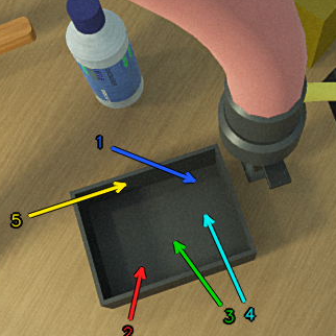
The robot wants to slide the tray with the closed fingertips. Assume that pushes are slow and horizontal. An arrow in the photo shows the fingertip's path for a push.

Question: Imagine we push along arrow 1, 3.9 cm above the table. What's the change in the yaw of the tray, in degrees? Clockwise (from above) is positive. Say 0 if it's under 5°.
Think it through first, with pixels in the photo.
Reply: The push goes from (112, 148) to (193, 180).
In the photo, it goes mostly right.
The center of mass is at (165, 228). Projected to the push's height, it's at (162, 223).
The push's line passes above the center of mass.
Pushing right, above the center of mass, turns it clockwise.
Answer: 24
